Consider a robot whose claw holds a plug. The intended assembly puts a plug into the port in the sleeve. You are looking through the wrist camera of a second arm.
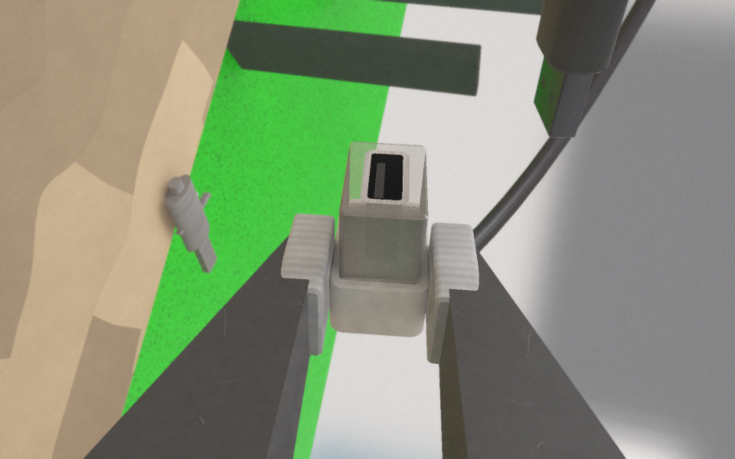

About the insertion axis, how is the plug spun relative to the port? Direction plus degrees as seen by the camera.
CCW 4°
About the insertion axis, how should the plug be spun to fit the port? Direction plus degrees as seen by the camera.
CW 4°
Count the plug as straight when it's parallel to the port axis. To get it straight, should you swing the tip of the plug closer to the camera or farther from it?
closer
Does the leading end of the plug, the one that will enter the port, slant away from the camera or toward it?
away
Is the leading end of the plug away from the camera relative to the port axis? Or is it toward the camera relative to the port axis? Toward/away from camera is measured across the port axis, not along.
away
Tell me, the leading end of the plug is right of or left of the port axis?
right
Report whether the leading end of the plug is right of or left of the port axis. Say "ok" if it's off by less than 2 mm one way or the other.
right
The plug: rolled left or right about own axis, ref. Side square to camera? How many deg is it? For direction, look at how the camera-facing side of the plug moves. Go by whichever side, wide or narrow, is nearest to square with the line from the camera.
right, 21 degrees
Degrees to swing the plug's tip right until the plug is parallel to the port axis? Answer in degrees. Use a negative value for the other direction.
0
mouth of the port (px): [386, 175]
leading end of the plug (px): [553, 119]
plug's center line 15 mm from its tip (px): [574, 36]
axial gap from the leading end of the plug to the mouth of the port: 1.9 mm
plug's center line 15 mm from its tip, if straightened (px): [575, 35]
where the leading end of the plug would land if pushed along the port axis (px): [550, 129]
